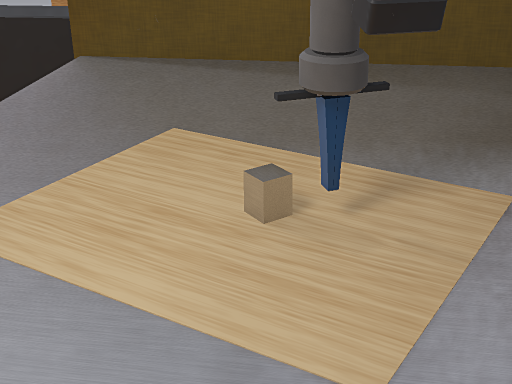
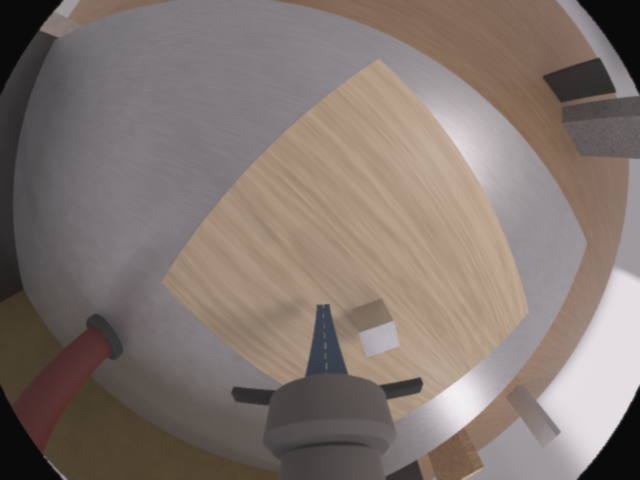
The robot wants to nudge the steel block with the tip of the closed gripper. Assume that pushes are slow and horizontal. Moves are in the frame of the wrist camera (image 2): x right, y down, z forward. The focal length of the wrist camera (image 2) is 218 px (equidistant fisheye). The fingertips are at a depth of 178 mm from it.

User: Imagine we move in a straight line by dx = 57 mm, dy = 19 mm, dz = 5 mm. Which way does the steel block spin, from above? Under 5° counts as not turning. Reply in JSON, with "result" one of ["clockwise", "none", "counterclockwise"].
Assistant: {"result": "clockwise"}

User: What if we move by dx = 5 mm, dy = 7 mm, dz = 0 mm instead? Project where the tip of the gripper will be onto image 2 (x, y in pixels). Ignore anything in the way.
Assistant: (328, 318)
